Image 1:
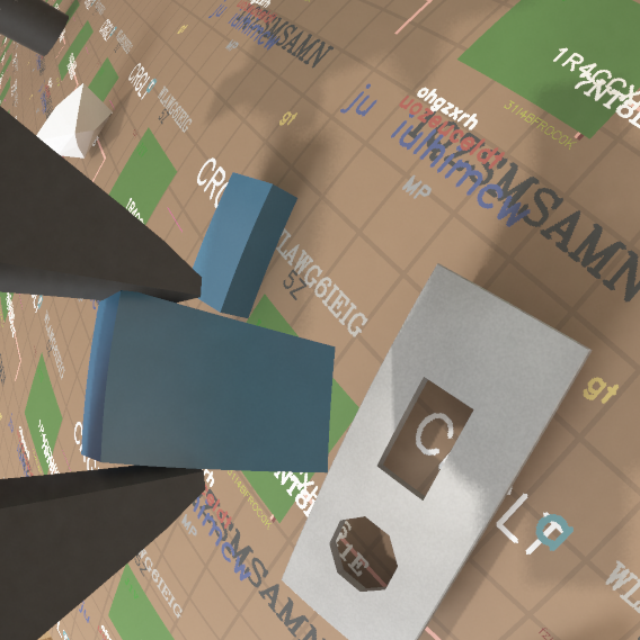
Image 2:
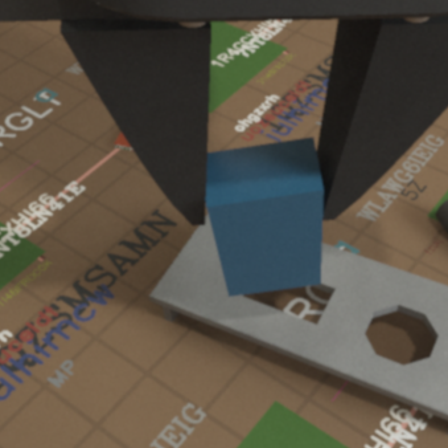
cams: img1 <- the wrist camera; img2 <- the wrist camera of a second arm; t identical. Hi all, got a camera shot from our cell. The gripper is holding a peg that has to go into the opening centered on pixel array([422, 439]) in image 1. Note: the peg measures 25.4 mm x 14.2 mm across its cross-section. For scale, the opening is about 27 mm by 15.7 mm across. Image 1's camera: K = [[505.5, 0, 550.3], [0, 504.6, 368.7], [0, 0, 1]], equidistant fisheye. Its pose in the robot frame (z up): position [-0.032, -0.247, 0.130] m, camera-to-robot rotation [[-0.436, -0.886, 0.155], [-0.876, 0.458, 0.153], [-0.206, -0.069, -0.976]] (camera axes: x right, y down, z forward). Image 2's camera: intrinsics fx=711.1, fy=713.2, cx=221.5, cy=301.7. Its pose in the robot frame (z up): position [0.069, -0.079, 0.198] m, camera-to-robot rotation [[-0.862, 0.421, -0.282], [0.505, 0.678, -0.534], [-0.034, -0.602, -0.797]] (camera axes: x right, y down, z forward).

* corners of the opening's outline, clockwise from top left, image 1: (423, 376), (474, 409), (423, 500), (376, 466)
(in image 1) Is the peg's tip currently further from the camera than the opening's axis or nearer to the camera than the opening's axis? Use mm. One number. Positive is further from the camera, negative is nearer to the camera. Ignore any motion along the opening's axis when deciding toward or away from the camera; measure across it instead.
12.5
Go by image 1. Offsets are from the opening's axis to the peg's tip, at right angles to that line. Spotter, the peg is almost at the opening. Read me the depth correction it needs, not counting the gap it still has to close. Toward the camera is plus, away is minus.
+12.5 mm
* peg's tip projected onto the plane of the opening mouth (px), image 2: (269, 326)
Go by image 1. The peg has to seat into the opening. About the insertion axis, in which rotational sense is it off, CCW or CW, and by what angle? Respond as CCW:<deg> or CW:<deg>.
CCW:32
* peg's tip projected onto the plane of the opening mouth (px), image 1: (378, 409)
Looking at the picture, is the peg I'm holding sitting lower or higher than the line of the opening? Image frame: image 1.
higher
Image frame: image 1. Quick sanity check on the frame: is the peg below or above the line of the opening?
Above
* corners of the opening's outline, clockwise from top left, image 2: (259, 261), (335, 288), (317, 324), (239, 294)
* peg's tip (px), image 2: (271, 267)
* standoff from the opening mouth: 28.5 mm
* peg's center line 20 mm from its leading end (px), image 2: (267, 231)
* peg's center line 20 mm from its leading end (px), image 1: (228, 397)
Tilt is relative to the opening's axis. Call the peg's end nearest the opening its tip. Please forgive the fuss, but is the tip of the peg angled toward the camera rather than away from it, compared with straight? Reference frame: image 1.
Yes
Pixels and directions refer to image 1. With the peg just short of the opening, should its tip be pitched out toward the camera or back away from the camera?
Back away from the camera
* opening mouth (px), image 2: (287, 291)
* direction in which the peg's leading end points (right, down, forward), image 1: [0.41, 0.16, 0.90]
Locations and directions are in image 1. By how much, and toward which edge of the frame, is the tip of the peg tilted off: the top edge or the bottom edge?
6° toward the bottom edge
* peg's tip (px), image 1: (309, 409)
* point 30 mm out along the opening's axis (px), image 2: (291, 227)
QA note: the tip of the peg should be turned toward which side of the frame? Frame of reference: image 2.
Left
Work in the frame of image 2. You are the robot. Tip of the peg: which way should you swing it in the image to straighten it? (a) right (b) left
b
